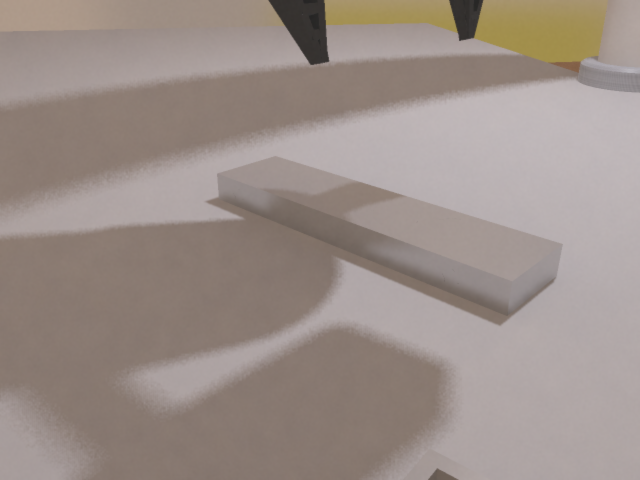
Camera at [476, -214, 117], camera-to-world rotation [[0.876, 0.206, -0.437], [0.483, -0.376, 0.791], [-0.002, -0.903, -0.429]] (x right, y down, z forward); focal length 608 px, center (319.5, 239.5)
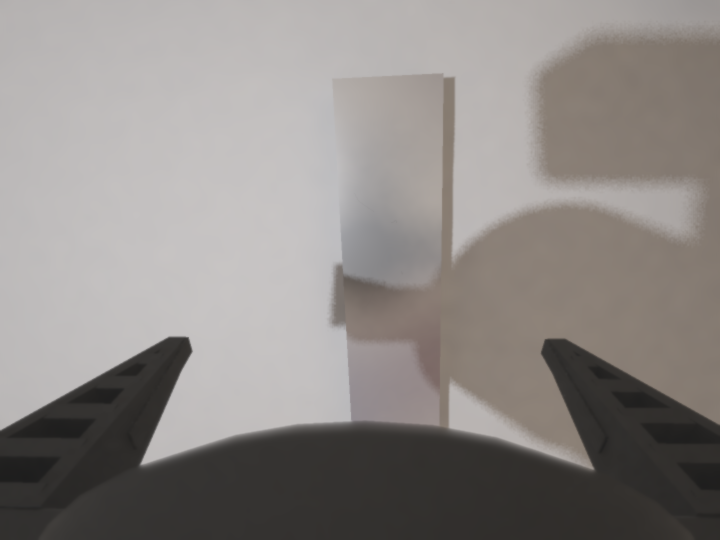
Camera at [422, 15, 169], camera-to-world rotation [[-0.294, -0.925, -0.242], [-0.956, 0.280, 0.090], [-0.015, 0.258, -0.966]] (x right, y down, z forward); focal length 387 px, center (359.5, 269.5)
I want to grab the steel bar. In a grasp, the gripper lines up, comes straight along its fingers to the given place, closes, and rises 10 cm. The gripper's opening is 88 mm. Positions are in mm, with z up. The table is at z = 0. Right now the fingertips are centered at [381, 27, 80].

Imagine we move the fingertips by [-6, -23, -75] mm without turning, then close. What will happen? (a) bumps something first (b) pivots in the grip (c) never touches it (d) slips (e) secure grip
e

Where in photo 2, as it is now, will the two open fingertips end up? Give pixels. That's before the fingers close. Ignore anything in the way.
[318, 267] and [521, 268]

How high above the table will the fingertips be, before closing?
6 mm
